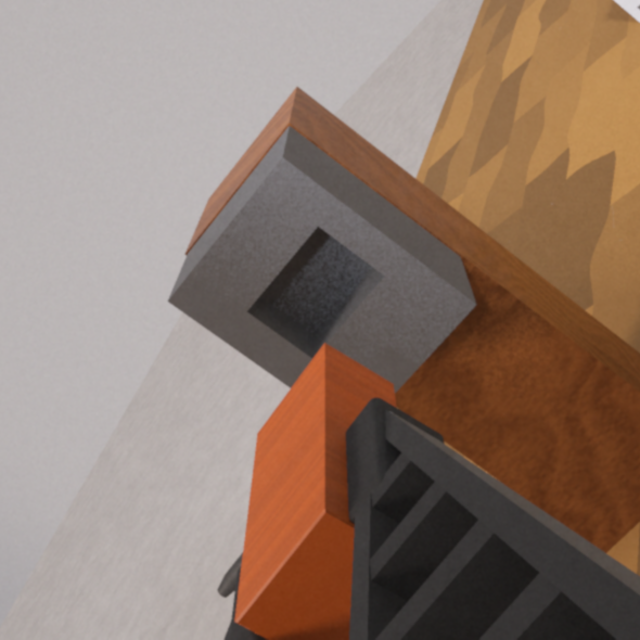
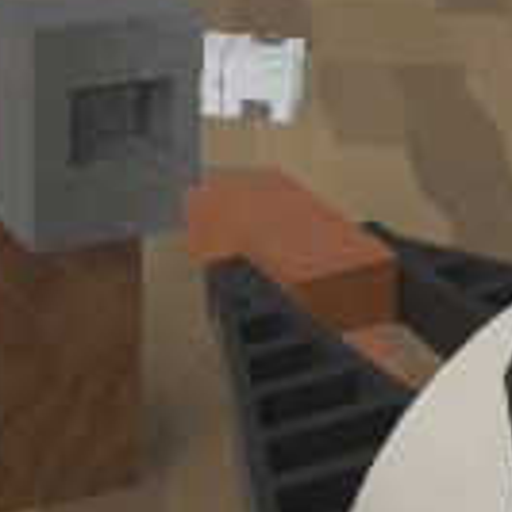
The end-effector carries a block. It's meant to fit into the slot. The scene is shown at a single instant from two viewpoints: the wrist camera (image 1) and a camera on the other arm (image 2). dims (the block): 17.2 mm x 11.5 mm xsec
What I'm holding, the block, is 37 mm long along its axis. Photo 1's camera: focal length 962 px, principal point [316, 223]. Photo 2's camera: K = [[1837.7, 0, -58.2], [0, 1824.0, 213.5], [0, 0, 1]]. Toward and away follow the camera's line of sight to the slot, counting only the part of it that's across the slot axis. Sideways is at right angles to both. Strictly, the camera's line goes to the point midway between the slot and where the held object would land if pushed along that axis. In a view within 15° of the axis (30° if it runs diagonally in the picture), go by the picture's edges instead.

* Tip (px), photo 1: [324, 408]
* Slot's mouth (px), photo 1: [315, 294]
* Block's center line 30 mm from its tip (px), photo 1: [324, 547]
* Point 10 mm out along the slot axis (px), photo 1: [314, 317]
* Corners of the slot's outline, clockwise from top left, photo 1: [318, 226], [384, 276], [312, 358], [246, 311]
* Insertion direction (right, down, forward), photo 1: [0.02, -0.32, 0.95]
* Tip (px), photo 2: [228, 207]
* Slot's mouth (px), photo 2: [122, 121]
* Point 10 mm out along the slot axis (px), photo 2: [145, 139]
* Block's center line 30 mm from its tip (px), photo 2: [321, 281]
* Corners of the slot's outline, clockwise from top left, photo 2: [70, 90], [174, 75], [171, 151], [69, 167]
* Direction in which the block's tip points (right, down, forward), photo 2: [-0.34, -0.38, 0.86]
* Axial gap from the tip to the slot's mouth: 40 mm
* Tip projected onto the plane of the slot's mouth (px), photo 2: [126, 131]
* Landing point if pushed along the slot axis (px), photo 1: [327, 297]
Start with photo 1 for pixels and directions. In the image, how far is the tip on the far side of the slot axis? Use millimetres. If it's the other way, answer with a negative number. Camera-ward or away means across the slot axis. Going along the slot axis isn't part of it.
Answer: 0
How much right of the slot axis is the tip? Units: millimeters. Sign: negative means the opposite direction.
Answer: 2
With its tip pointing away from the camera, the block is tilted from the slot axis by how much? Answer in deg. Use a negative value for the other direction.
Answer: -1.0
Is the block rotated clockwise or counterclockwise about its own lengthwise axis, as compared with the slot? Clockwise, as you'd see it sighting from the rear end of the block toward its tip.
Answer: Counterclockwise
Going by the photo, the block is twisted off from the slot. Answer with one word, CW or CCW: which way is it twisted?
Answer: CCW
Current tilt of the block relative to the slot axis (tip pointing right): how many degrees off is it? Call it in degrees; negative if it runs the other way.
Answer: -0.8
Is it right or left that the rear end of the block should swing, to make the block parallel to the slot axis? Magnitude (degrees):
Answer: Left, 0.8°
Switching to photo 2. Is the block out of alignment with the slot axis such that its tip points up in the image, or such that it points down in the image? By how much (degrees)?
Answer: Up, 1.1°
